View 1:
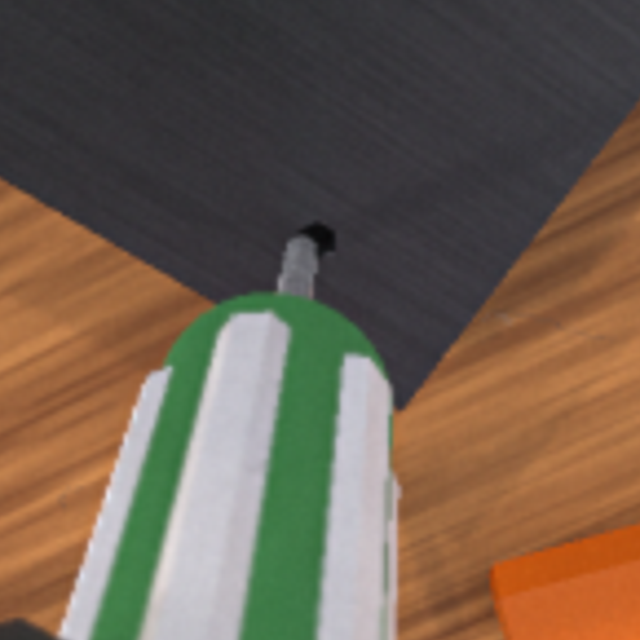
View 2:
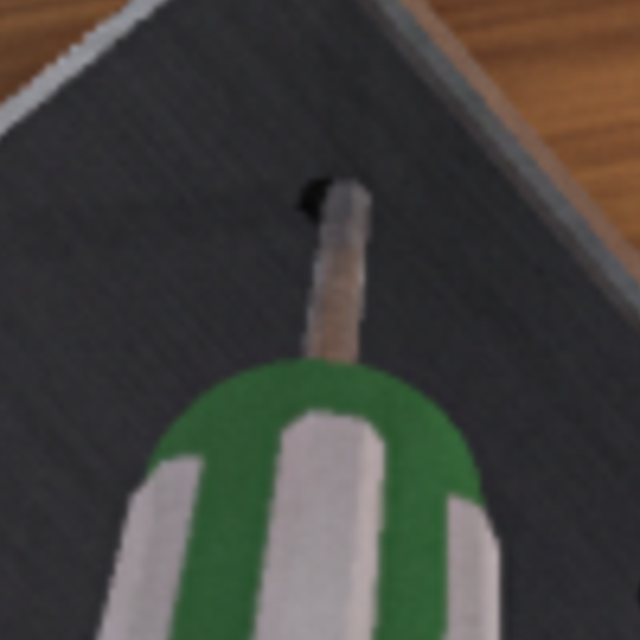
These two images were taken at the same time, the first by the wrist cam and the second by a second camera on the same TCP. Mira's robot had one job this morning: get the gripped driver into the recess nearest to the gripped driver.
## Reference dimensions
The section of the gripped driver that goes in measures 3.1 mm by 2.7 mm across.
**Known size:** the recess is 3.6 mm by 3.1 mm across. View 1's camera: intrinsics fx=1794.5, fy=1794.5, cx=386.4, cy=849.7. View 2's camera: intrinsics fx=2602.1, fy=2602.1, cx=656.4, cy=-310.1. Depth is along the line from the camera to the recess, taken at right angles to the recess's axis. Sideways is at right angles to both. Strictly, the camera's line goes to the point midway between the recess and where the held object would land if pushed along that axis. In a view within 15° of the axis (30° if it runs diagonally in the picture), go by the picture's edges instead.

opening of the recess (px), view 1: [316, 241]
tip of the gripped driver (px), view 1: [301, 251]
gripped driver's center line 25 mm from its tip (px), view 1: [285, 347]
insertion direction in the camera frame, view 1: [-0.08, -0.69, 0.72]
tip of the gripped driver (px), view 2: [347, 198]
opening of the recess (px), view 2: [324, 202]
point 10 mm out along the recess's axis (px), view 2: [307, 246]
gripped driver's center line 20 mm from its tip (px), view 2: [331, 345]
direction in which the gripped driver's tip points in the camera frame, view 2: [-0.07, -0.24, 0.97]
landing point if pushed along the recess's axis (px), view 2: [347, 197]
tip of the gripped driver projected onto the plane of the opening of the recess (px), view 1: [301, 249]
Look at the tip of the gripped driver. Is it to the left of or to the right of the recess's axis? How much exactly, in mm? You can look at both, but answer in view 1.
1 mm left
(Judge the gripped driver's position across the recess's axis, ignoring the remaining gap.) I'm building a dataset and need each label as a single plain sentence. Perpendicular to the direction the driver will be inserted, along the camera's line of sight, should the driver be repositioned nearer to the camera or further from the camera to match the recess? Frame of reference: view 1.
It should be repositioned nearer to the camera.
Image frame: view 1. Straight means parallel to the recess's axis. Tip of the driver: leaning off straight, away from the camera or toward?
Away
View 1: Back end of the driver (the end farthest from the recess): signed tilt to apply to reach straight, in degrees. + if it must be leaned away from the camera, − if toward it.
8.7°
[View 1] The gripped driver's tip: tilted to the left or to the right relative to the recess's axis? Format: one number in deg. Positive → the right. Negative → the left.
4.6
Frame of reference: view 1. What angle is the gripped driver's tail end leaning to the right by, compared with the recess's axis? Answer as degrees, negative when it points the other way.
-4.6
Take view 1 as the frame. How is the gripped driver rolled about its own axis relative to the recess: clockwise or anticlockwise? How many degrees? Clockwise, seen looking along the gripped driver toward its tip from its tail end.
Hard to tell from this view: probably between 16.0° clockwise and 17.0° anticlockwise. A closer look or another angle would help.
